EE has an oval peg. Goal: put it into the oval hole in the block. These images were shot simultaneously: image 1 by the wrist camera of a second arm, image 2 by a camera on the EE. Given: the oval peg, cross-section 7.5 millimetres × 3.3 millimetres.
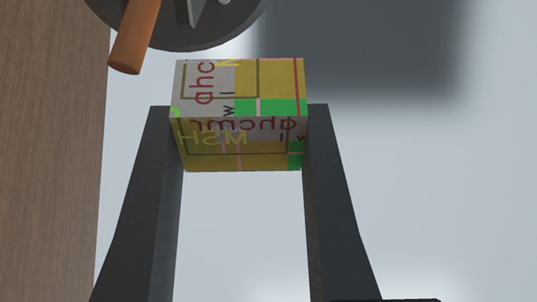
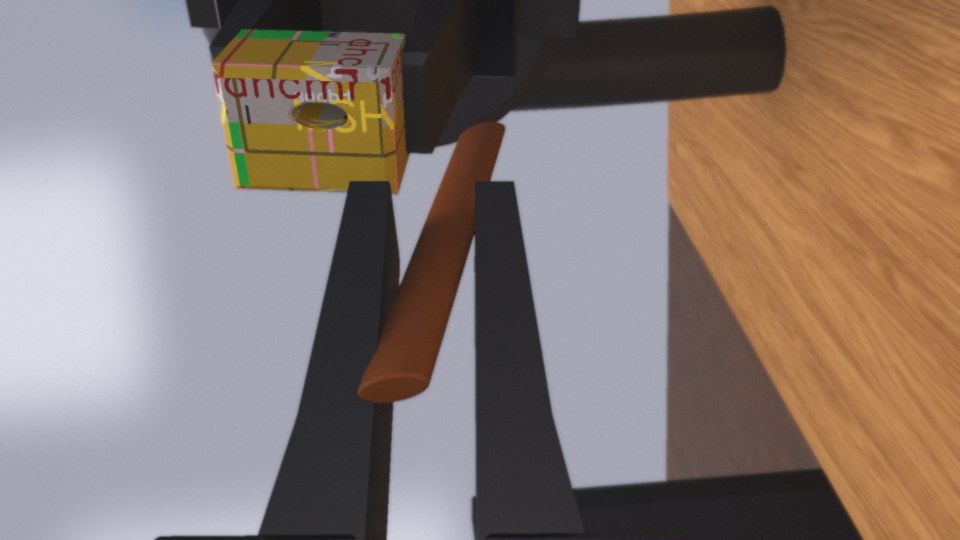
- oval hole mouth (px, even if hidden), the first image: [230, 77]
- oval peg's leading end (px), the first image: [123, 69]
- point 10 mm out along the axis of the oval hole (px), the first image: [231, 45]
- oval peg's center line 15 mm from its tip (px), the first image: [138, 23]
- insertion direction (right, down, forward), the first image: [0.02, 0.84, -0.54]
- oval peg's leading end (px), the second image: [482, 133]
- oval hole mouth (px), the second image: [319, 117]
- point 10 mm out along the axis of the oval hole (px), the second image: [303, 147]
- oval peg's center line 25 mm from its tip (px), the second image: [450, 224]
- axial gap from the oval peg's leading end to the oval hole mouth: 3.1 mm
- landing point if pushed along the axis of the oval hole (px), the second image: [483, 124]
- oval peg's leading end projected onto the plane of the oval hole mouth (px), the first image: [121, 79]
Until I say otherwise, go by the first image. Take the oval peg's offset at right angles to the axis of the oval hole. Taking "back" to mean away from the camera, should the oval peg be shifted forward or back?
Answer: forward
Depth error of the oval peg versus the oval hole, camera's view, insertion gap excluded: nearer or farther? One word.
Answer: farther
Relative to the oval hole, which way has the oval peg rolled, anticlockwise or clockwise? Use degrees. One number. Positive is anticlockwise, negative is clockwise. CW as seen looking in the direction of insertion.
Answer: 24
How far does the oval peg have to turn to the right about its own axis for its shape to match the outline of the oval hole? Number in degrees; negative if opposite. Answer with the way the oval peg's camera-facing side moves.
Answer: -24
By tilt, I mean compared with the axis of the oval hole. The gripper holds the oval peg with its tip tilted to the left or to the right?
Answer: The tip is tilted to the left.
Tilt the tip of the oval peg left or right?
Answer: Right
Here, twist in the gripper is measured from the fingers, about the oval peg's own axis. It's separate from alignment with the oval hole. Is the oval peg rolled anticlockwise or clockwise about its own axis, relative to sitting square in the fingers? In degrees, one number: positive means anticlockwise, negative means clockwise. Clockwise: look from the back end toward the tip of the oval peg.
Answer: 24
